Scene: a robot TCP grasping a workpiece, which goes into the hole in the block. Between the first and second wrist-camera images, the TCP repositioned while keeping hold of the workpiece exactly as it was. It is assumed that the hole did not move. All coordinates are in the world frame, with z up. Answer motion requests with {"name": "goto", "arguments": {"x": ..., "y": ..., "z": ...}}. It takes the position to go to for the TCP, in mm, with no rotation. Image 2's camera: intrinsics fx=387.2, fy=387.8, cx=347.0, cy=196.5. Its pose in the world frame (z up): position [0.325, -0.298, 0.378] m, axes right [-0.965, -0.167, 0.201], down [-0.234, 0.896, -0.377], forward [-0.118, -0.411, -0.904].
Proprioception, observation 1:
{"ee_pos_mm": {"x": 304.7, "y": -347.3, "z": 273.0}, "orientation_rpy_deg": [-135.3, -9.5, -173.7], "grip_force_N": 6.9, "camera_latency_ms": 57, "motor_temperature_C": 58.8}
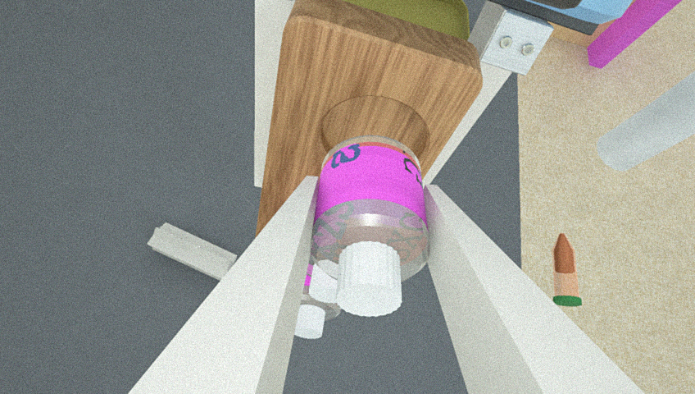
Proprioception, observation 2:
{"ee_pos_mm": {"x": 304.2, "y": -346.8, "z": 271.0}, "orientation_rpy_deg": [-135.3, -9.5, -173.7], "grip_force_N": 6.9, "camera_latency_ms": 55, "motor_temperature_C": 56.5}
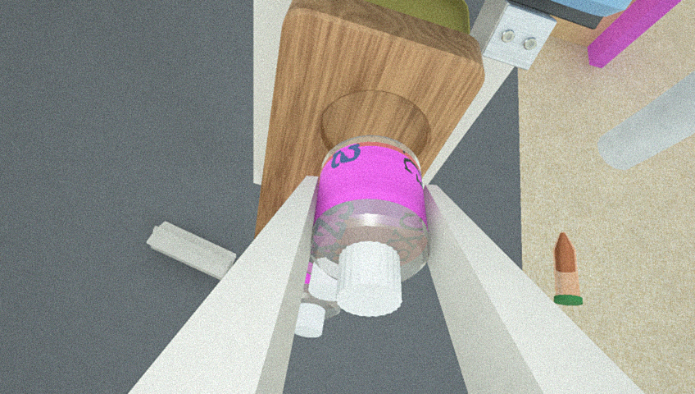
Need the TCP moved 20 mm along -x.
{"name": "goto", "arguments": {"x": 284.2, "y": -346.8, "z": 271.0}}

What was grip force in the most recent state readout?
6.9 N
